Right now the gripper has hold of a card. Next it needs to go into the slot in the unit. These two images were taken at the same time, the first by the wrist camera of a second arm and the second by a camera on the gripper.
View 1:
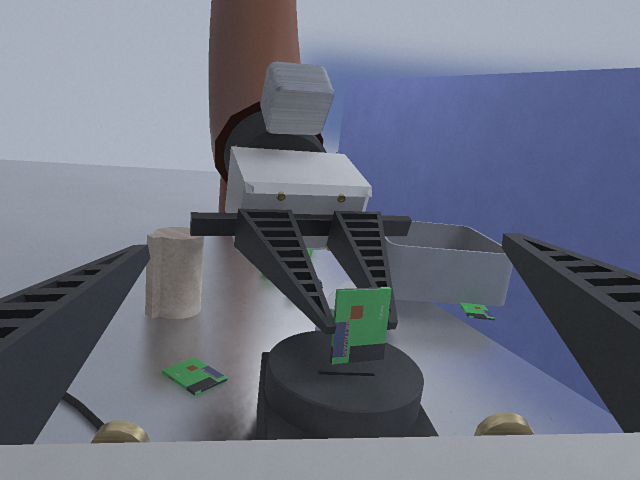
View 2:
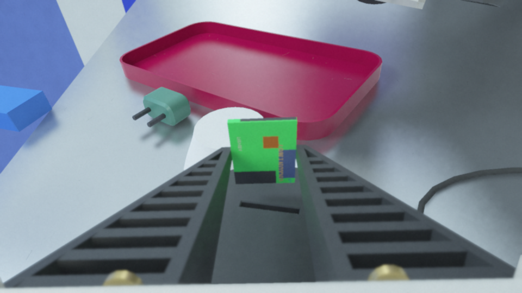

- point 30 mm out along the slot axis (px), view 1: [355, 309]
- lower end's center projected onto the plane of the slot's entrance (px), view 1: [354, 379]
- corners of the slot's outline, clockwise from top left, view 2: [241, 201], [299, 208], [299, 213], [240, 205]
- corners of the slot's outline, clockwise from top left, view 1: [318, 370], [372, 372], [374, 375], [319, 373]
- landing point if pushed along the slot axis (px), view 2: [266, 196]
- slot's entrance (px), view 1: [346, 373]
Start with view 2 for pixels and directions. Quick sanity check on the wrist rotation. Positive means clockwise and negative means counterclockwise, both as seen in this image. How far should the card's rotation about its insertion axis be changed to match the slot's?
12.0°
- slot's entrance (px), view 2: [269, 207]
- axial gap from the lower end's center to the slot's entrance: 9.0 mm
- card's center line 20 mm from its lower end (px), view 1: [361, 316]
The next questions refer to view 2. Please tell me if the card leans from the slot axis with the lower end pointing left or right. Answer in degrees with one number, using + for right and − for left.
-1.1
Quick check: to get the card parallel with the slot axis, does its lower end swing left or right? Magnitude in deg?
1.1° right
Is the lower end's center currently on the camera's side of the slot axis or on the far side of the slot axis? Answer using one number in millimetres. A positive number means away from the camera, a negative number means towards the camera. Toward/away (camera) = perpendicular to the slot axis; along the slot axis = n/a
5.8
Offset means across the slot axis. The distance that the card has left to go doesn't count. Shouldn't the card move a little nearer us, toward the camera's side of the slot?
Yes
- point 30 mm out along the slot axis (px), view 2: [265, 151]
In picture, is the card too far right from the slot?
No
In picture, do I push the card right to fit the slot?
Yes
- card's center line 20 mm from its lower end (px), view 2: [263, 145]
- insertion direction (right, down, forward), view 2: [0.06, 0.78, 0.63]
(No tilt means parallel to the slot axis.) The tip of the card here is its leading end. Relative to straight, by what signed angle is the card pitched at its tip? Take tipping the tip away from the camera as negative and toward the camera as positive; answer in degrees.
-3.1°
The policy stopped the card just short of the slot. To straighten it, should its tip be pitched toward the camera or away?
Its tip should be pitched toward the camera.
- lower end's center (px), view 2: [265, 181]
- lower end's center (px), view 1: [357, 360]
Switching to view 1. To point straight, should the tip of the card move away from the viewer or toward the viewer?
away
